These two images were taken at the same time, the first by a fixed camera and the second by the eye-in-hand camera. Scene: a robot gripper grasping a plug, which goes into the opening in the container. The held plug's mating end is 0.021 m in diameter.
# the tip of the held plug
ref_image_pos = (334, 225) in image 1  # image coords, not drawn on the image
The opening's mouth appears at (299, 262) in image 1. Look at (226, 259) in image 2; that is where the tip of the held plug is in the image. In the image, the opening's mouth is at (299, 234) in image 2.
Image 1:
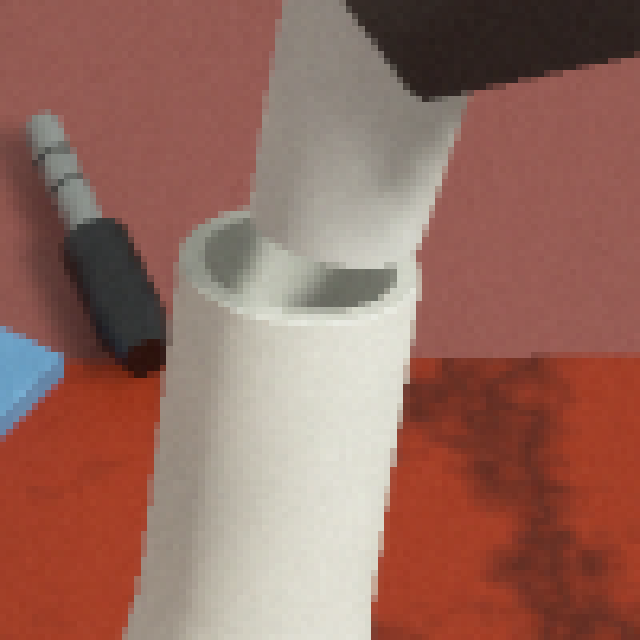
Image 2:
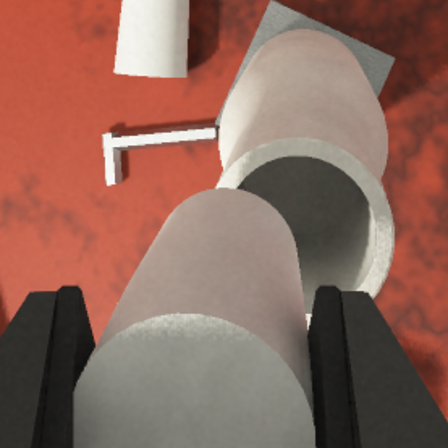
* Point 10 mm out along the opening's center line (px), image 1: (310, 181)
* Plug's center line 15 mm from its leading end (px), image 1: (365, 99)
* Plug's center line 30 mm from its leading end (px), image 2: (201, 383)
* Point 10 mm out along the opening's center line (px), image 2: (298, 255)
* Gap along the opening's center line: 10 mm
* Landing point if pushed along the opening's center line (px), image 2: (232, 237)
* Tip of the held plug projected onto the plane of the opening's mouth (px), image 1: (323, 305)
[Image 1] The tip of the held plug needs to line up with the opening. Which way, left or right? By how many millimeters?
Left, 3 mm
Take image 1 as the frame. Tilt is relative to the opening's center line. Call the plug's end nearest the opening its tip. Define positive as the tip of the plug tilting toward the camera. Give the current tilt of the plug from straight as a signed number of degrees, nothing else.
1.6
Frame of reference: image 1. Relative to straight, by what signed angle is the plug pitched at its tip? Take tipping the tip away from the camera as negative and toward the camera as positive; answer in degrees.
+1.6°
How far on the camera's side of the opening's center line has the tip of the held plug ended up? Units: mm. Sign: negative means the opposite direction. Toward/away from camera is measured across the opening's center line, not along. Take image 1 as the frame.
9
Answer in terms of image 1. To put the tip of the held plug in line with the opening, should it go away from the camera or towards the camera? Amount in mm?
Away, 9 mm
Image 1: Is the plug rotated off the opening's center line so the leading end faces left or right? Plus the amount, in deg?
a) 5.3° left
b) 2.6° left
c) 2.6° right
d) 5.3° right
a
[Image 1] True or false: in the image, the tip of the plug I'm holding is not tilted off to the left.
False
